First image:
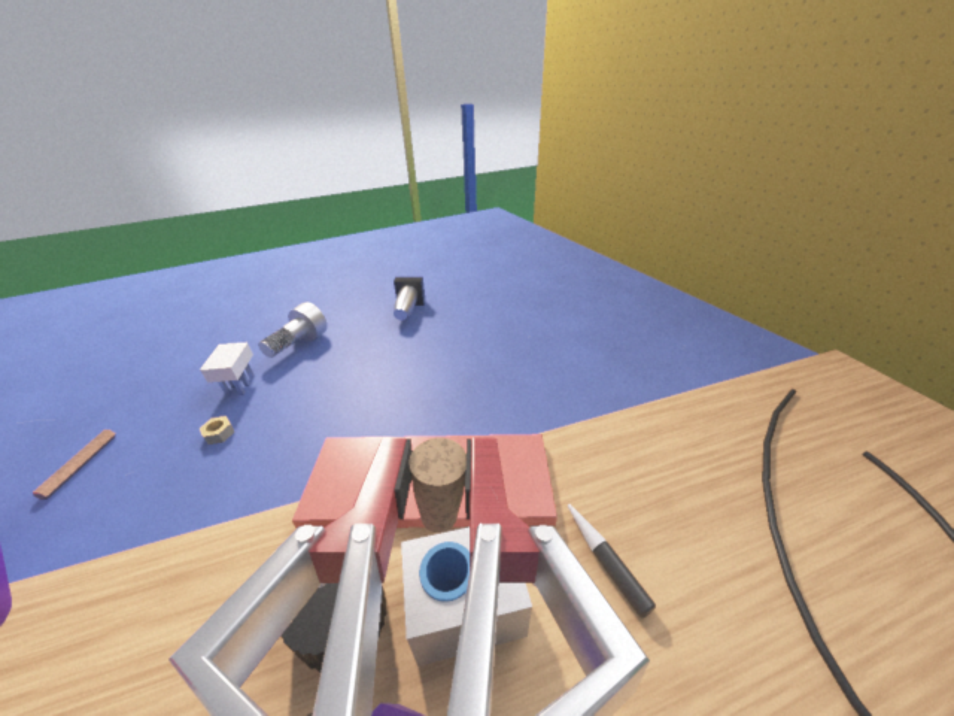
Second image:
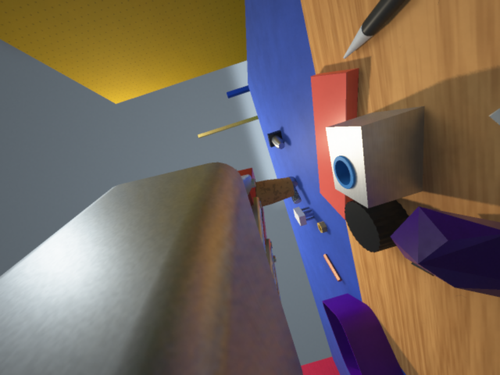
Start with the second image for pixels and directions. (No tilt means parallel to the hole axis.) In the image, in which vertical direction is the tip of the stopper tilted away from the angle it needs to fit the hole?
Down
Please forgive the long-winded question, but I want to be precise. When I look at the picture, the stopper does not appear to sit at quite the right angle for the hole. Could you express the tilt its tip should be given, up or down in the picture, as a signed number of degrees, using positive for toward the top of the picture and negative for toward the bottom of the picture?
+4°
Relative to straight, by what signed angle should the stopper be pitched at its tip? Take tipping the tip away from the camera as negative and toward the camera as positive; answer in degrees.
+3°
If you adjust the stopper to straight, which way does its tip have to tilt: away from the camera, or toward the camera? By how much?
Toward the camera, 3 degrees
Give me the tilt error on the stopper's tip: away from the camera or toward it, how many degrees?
Away from the camera, 3°
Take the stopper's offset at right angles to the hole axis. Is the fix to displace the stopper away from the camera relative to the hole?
No
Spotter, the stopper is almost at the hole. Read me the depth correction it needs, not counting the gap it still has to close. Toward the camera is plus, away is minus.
+3.5 mm
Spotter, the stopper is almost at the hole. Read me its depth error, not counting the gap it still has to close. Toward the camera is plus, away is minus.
-3.5 mm
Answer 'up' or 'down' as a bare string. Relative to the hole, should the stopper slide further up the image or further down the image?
down
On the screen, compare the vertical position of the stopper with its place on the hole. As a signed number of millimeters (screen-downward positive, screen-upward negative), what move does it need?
+1.7 mm
